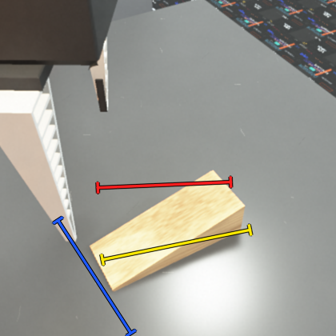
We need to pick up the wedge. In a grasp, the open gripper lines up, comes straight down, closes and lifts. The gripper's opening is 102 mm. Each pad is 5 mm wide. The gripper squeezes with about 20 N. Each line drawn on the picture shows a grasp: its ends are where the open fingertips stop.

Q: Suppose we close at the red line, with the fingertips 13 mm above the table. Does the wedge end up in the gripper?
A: No.
